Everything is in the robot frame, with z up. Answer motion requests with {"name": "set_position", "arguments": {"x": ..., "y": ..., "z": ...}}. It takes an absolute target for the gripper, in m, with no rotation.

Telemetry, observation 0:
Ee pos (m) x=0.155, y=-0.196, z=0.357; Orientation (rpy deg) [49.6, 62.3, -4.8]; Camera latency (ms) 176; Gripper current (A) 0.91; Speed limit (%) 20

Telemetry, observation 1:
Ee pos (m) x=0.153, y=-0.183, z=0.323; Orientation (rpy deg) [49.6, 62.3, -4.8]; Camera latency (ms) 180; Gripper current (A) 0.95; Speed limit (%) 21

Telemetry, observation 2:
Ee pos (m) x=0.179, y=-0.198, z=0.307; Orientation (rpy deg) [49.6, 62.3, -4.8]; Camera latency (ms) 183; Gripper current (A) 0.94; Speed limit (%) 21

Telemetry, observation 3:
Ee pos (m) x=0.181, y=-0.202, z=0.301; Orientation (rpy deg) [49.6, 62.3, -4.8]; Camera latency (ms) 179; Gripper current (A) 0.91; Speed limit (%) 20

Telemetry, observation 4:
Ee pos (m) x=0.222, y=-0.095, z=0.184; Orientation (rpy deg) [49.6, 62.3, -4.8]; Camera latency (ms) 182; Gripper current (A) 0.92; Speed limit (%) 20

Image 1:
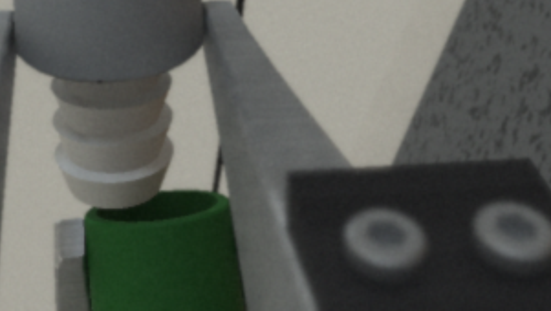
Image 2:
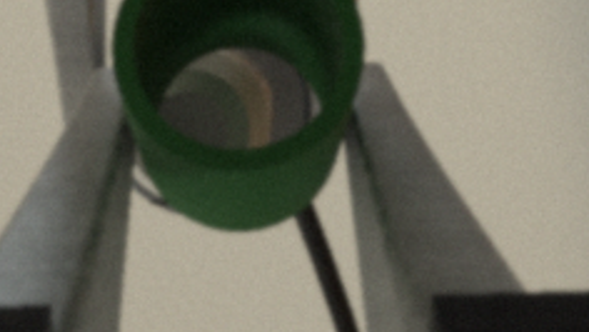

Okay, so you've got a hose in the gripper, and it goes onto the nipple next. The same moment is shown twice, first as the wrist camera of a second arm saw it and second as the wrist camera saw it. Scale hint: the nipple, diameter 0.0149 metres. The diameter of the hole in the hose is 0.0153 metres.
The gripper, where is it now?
x=0.222, y=-0.095, z=0.184
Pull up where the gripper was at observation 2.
x=0.179, y=-0.198, z=0.307
